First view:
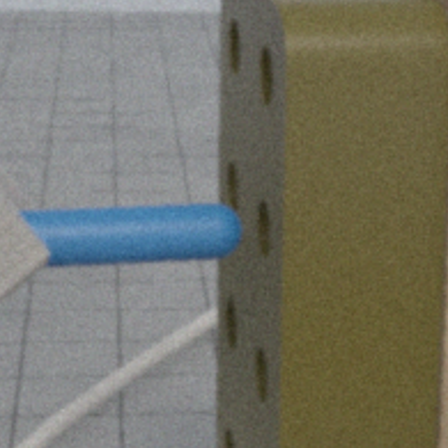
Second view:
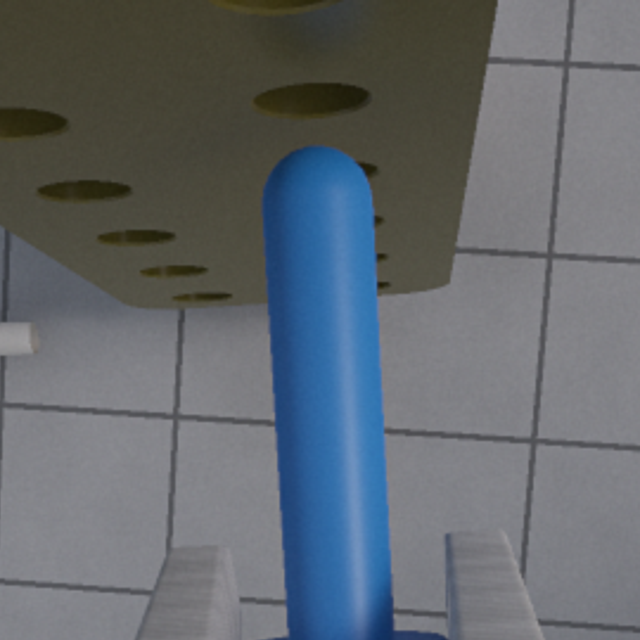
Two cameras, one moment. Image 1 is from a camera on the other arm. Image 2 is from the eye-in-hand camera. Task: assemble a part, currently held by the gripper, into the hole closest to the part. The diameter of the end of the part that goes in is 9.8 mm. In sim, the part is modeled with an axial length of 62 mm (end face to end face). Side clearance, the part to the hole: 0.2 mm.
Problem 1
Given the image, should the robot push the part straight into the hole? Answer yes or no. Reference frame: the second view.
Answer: Yes. It's lined up and straight, so guide it straight in.
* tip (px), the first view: (240, 230)
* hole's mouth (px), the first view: (263, 229)
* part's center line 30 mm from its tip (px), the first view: (66, 237)
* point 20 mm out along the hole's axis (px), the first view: (148, 234)
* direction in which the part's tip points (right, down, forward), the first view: [0.98, -0.03, 0.22]
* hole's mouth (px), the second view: (311, 101)
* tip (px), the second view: (313, 148)
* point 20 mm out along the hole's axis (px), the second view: (324, 333)
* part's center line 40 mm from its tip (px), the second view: (339, 599)
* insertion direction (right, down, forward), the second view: [-0.06, -0.99, -0.11]
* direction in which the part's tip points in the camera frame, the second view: [-0.06, -0.99, -0.11]
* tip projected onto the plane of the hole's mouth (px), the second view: (311, 101)
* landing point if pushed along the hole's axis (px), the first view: (263, 229)
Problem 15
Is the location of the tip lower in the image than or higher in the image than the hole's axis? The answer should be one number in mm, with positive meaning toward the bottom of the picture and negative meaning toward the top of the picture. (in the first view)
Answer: -0.1
